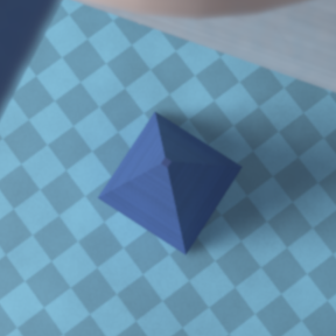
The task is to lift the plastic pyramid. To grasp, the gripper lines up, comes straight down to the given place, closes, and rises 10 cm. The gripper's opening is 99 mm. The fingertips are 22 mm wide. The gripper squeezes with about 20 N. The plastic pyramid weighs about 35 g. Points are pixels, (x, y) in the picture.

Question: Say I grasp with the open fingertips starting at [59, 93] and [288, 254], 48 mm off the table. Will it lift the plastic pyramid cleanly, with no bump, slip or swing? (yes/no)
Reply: yes
